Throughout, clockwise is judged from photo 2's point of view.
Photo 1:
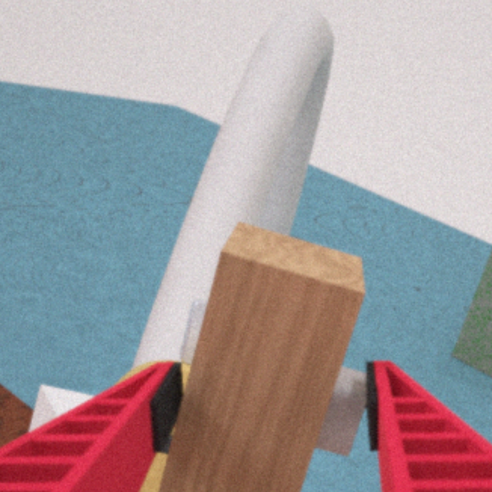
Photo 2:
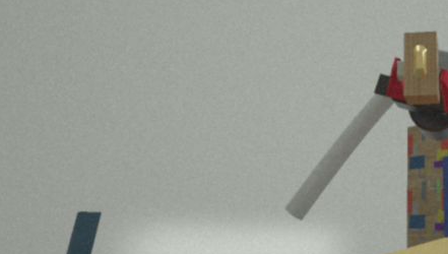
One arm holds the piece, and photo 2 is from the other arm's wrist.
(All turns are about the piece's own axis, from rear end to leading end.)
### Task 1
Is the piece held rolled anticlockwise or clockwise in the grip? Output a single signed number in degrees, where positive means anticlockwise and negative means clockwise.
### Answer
+17.2
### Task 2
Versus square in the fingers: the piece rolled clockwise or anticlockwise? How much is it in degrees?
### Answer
anticlockwise, 17.2°
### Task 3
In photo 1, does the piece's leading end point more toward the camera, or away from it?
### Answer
away
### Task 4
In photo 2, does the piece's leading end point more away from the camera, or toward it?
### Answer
toward
